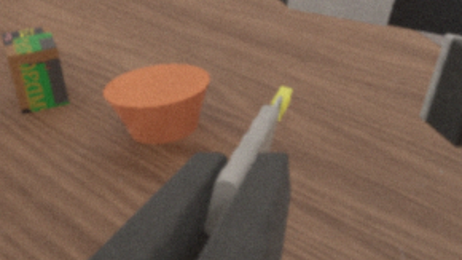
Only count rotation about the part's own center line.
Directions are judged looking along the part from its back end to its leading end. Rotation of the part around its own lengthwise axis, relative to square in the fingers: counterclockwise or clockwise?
clockwise
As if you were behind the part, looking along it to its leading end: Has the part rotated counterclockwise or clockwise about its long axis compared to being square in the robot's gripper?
clockwise
